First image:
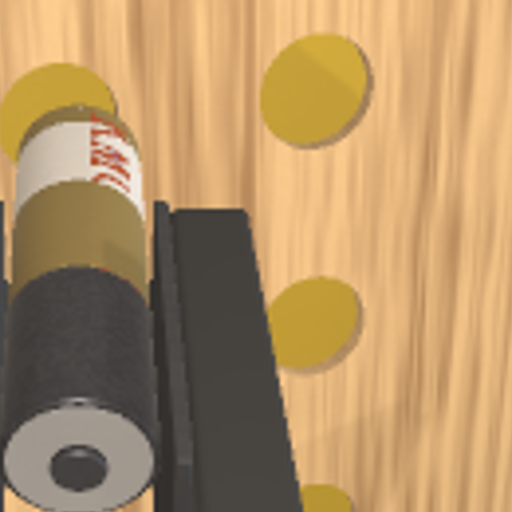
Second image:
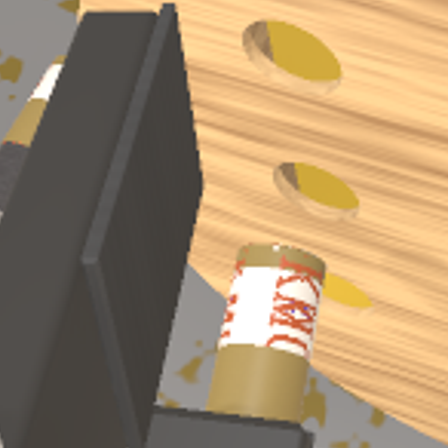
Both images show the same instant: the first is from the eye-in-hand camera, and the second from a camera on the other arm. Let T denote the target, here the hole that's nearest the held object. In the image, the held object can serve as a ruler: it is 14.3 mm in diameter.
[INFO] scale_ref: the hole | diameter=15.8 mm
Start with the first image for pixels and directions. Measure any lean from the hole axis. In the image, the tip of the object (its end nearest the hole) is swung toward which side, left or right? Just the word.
right

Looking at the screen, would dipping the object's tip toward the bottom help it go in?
Yes

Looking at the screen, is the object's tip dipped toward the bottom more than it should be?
No

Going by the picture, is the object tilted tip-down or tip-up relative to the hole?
tip-up
